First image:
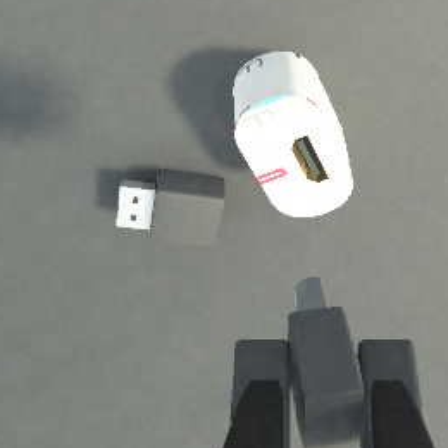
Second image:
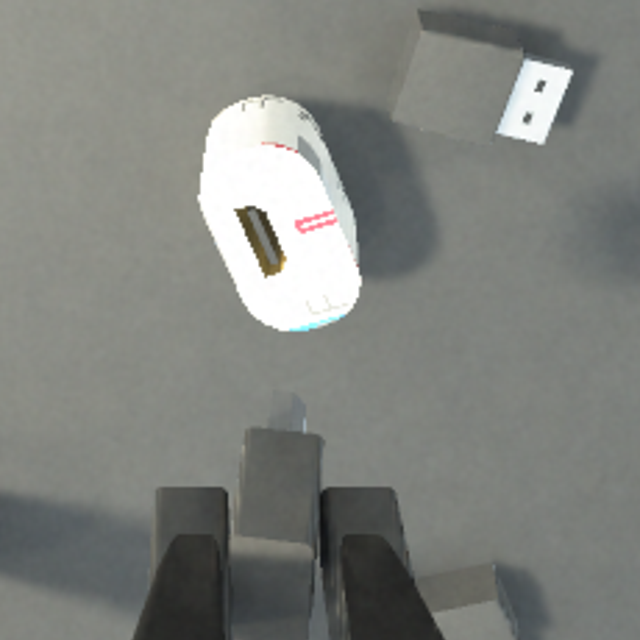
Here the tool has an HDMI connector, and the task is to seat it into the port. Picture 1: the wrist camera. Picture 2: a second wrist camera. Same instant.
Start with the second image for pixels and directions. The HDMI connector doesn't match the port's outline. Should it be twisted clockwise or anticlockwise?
anticlockwise
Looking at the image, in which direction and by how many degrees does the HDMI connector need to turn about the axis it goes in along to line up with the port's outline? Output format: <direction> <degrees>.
counterclockwise 22.3
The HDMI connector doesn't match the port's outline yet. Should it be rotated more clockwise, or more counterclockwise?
It should be rotated more counterclockwise.
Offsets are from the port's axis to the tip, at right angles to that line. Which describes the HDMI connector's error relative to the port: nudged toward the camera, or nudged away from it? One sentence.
It's nudged away from the camera.
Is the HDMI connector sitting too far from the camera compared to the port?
Yes
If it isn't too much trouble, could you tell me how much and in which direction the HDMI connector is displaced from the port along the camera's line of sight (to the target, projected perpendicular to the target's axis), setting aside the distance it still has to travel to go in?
1.7 mm away from the camera
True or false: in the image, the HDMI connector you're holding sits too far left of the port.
False
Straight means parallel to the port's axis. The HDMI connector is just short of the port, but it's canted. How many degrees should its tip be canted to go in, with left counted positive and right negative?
+4.5°
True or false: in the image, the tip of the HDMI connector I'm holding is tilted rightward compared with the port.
True
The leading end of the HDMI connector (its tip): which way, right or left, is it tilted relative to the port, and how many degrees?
Right, 4.5°
